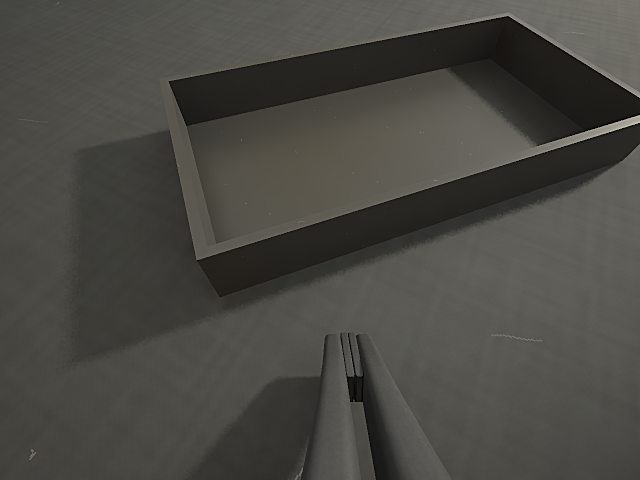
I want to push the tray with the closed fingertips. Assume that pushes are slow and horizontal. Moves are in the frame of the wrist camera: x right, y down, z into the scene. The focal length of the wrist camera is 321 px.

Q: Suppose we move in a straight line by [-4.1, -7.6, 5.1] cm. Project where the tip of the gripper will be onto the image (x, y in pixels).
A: [254, 154]

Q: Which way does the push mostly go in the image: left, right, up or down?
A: up

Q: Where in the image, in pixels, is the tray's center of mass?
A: [396, 130]

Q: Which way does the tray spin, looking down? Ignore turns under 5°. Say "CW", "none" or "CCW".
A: CW

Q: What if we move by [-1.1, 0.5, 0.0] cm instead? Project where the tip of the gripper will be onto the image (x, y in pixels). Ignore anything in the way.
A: [314, 359]

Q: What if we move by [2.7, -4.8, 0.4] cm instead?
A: [424, 199]

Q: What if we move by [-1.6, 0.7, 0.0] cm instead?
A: [297, 365]
